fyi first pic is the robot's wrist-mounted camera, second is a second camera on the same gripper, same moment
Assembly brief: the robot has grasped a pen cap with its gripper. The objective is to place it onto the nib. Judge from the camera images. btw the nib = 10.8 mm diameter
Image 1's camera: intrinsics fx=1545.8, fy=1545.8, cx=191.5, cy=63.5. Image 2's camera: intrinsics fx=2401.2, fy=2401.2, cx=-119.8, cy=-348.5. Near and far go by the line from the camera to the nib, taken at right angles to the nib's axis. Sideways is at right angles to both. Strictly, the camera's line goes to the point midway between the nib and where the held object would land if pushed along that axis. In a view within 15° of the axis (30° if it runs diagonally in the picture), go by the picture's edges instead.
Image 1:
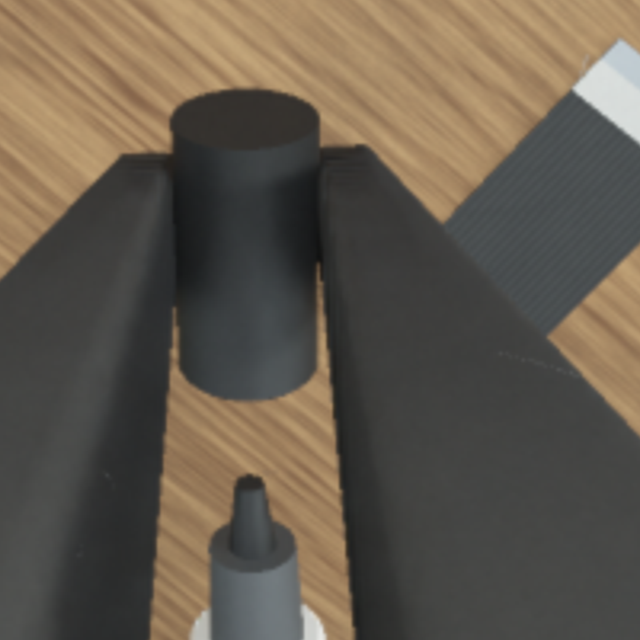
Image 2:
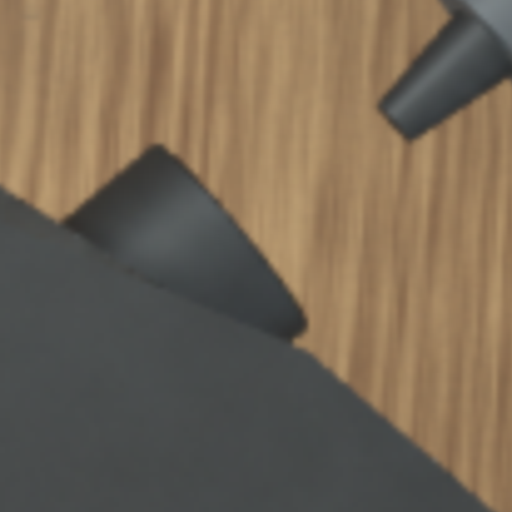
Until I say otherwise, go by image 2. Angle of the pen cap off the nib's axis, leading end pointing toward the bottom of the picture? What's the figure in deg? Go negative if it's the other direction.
1
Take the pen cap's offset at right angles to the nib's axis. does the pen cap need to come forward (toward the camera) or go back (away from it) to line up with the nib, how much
forward, 4.4 mm
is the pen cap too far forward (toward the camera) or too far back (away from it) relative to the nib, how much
too far back, 4.4 mm
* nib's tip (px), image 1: (249, 483)
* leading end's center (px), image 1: (248, 362)
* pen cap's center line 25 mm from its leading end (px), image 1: (245, 156)
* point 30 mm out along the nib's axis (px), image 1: (237, 235)
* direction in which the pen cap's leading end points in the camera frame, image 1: [0.02, 0.92, 0.38]
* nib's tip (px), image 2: (393, 123)
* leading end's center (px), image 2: (232, 232)
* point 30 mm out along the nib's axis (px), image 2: (40, 438)
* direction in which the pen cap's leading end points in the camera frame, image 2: [0.78, -0.62, 0.13]
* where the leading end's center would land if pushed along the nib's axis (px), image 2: (370, 110)
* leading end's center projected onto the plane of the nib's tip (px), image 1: (252, 457)
